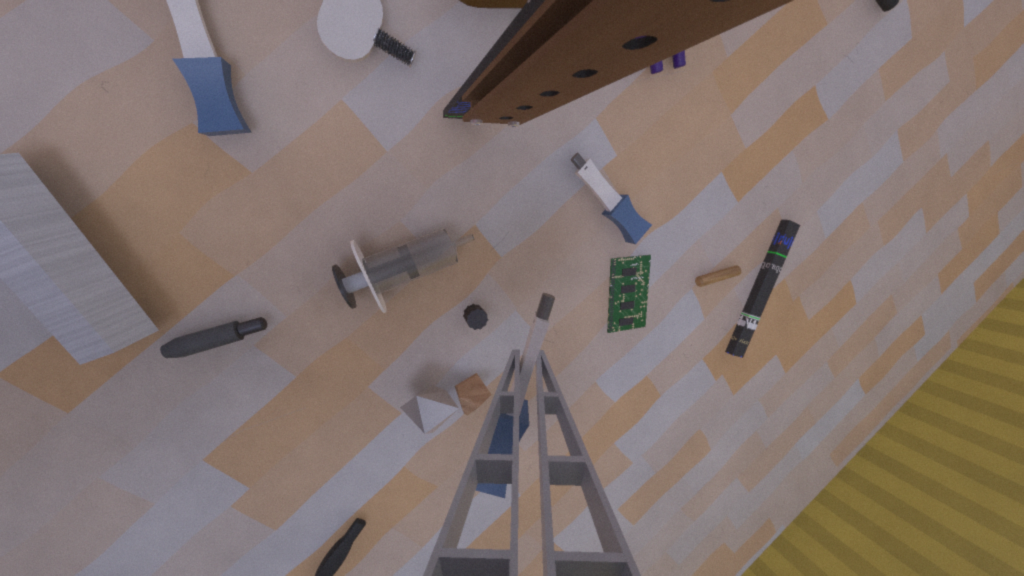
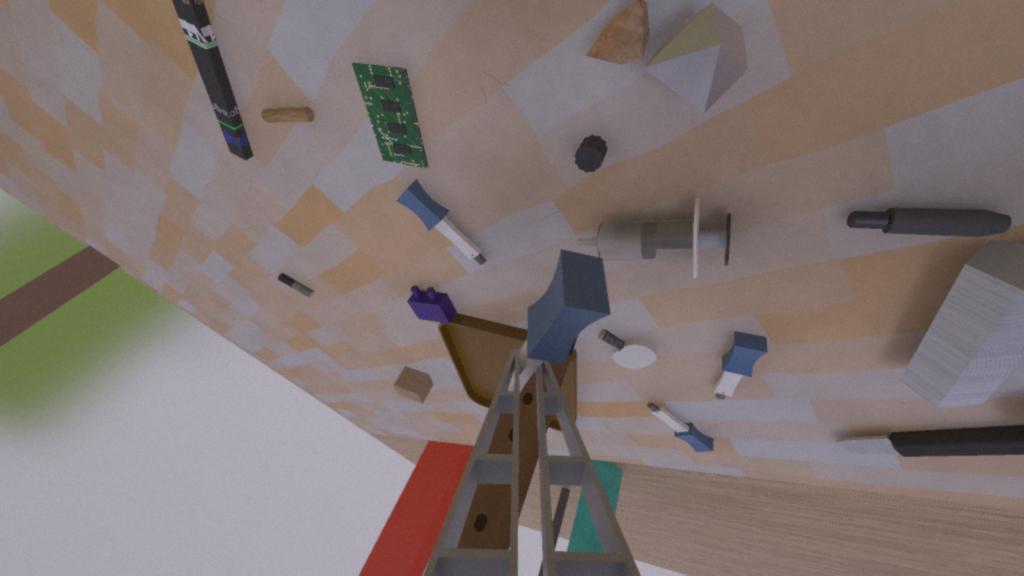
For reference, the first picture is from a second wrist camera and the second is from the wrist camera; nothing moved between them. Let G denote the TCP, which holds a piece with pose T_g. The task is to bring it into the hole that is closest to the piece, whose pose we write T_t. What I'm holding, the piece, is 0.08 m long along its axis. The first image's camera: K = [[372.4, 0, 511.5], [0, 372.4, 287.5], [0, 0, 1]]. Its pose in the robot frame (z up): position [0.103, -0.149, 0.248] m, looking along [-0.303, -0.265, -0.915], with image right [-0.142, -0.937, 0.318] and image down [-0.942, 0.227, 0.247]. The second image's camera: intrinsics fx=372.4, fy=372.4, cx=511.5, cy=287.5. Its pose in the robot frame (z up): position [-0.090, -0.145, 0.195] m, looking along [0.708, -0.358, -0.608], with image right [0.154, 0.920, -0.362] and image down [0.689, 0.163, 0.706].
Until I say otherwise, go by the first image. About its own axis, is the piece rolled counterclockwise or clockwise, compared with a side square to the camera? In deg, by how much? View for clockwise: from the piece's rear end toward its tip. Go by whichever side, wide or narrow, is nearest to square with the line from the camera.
8 degrees clockwise

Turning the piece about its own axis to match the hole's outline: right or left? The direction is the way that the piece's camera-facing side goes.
Right

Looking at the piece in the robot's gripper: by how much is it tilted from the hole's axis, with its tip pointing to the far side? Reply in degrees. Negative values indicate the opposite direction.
6

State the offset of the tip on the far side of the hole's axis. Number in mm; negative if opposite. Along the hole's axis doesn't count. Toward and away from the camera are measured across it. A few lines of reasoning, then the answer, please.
The first image: tip at [548, 295], hole at [549, 93]
The second image: tip at [509, 384], hole at [514, 434]
Let g be the gap along the axis, d the offset away from the first image's camera, and s the offset to the right in the first image
s ≈ 1.6 mm
In the first image it looks 67.0 mm out along the axis: 0.98 g + 0.22 d = 67.0
In the second image it looks 20.6 mm out along the axis: 0.33 g + 0.94 d - 0.03 s = 20.6
Solving: g = 68.9 mm, d = -2.2 mm
Final answer: -2.2

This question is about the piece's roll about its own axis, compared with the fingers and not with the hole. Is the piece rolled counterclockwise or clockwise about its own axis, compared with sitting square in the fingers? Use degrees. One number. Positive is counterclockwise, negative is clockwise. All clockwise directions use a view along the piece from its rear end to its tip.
-1

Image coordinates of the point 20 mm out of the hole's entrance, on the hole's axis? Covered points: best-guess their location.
[547, 157]

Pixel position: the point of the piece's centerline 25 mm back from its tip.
[529, 356]

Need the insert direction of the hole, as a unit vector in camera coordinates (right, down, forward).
[0.00, -0.97, -0.26]

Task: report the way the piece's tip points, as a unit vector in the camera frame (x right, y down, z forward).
[0.28, -0.94, -0.18]

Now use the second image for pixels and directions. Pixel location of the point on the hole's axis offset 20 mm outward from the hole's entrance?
[513, 421]

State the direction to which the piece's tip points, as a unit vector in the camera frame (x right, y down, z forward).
[-0.27, 0.56, 0.78]

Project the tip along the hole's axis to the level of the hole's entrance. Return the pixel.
[511, 439]

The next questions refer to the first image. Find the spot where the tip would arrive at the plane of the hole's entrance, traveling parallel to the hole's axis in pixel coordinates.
[554, 91]
